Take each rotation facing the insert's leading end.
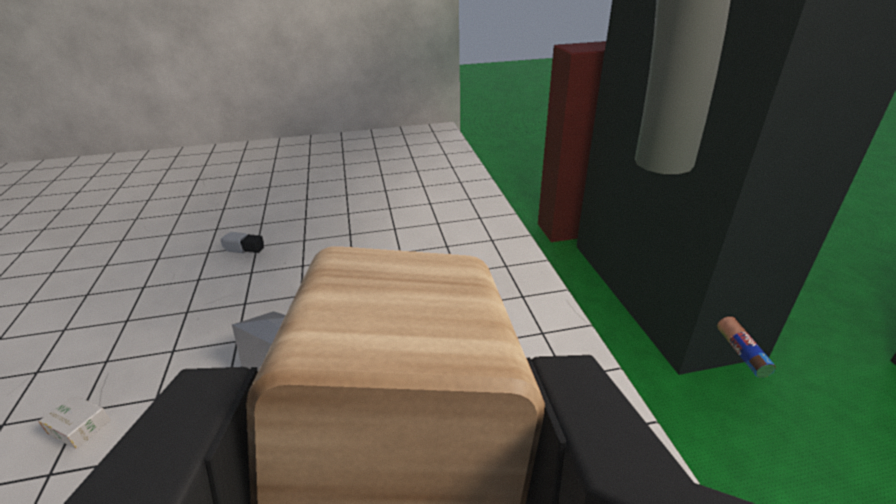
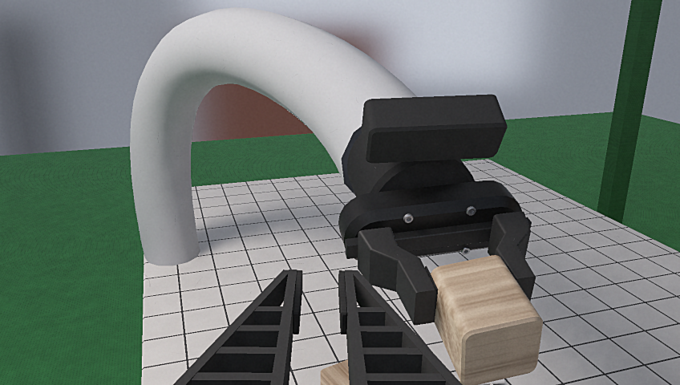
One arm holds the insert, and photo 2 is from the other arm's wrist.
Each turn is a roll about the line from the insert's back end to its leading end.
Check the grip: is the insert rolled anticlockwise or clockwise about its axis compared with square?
Anticlockwise
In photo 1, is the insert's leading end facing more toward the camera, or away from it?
Away
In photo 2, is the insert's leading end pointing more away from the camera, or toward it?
Toward
